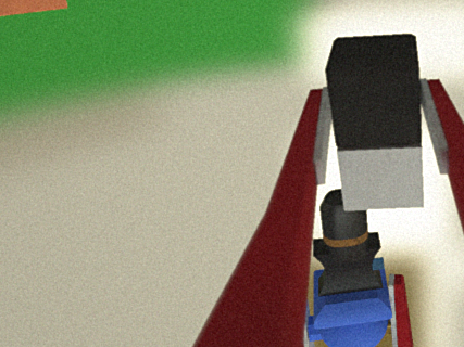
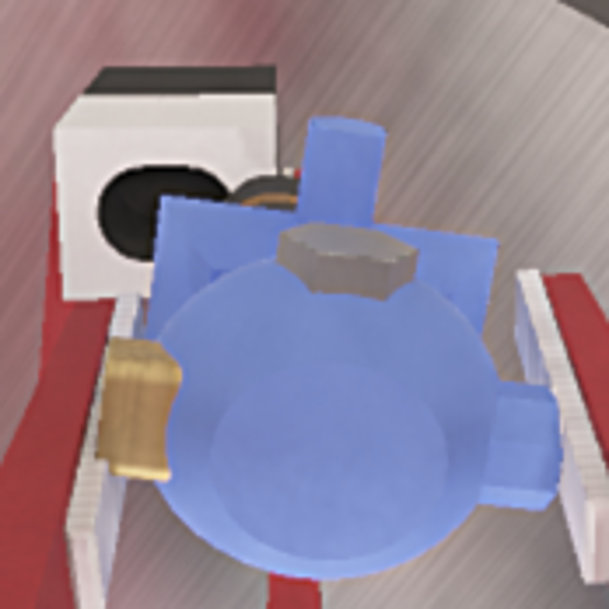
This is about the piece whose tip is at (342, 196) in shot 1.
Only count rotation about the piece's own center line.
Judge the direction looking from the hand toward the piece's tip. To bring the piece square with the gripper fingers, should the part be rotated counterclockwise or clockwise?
counterclockwise
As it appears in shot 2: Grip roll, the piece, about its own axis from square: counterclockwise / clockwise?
clockwise
